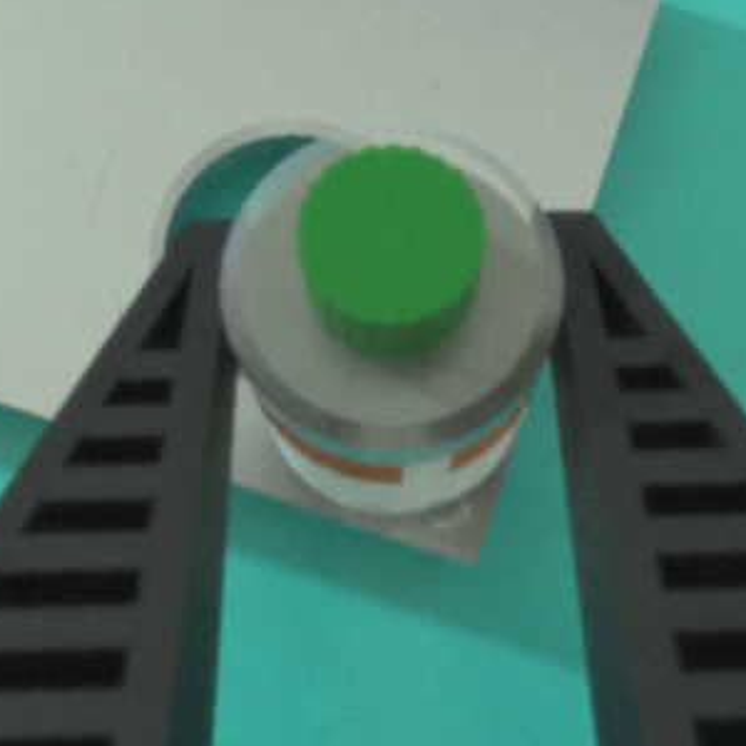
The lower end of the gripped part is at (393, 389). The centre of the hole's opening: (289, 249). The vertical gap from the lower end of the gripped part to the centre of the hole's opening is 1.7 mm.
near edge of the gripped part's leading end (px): (412, 499)
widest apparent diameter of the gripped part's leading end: 222 px
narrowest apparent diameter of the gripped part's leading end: 215 px
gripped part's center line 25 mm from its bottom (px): (392, 339)
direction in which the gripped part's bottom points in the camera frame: [0.00, 0.25, 0.97]
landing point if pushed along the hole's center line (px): (393, 392)
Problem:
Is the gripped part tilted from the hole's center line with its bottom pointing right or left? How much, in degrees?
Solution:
0 degrees
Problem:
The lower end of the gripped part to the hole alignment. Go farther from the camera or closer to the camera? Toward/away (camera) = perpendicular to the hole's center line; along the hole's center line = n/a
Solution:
farther
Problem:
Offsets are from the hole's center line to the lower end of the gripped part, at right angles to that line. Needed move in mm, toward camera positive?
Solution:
-21.5 mm
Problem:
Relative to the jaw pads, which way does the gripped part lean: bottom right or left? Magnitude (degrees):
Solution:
0 degrees
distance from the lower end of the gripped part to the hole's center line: 23.9 mm
